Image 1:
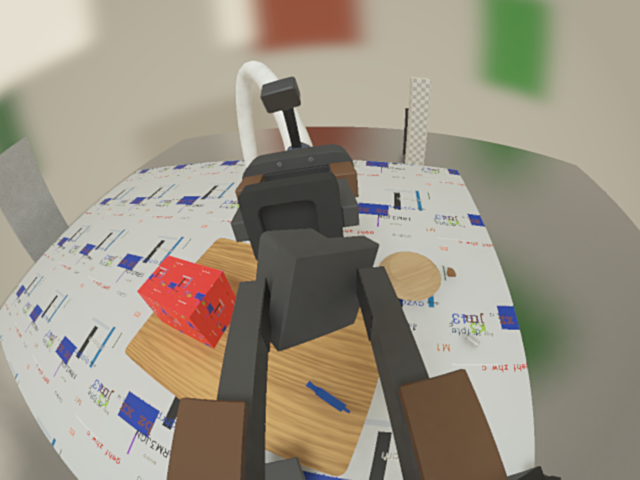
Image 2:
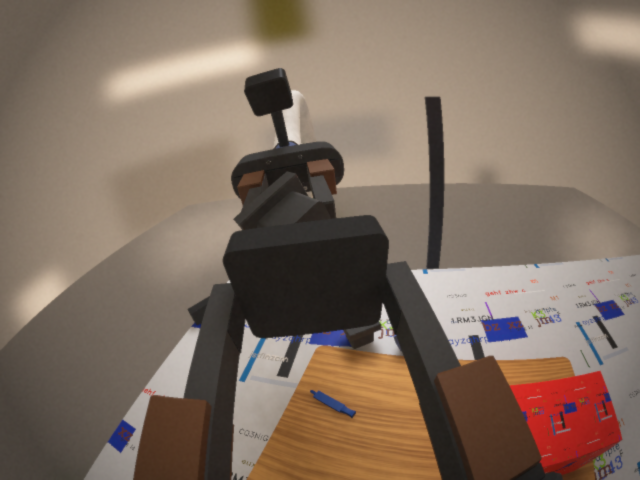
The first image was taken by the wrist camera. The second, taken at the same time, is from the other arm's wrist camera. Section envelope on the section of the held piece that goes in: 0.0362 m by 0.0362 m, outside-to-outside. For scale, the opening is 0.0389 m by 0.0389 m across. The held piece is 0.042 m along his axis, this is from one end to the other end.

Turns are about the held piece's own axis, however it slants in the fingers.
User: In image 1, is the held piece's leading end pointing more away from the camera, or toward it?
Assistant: Away
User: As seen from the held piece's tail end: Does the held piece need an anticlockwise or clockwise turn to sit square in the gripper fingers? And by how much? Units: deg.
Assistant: 20° anticlockwise
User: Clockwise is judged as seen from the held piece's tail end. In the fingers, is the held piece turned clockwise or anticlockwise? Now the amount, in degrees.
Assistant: 20° clockwise
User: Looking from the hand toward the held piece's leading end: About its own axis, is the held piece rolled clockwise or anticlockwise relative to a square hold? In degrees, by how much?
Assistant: 20° clockwise
